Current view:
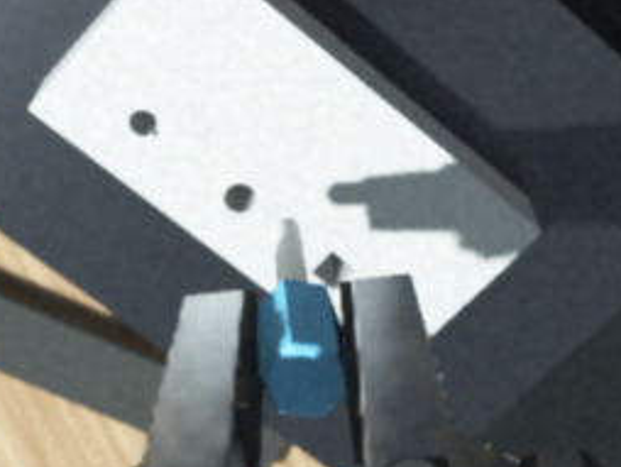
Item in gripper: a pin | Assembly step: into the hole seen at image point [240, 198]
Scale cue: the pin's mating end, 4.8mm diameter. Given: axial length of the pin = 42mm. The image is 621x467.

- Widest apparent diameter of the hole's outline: 34 px
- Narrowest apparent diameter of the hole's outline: 30 px
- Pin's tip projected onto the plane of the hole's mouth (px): (286, 194)
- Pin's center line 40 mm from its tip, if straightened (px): (282, 374)
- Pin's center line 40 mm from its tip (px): (305, 373)
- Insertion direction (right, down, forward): [0.01, -0.37, 0.93]
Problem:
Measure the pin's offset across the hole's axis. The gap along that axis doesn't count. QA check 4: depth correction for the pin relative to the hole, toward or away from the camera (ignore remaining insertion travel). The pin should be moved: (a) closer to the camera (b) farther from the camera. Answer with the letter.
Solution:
b
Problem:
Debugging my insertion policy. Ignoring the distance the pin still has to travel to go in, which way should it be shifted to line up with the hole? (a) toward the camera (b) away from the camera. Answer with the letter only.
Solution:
b
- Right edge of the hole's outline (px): (257, 199)
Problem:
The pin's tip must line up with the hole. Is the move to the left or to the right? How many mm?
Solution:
Left, 7.8 mm
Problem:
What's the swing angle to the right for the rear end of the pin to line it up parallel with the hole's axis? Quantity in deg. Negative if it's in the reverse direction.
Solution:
-4.3
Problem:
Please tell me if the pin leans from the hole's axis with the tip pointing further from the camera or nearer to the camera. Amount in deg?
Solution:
Further, 0.5°
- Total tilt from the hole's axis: 4.3°
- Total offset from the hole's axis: 8.0 mm
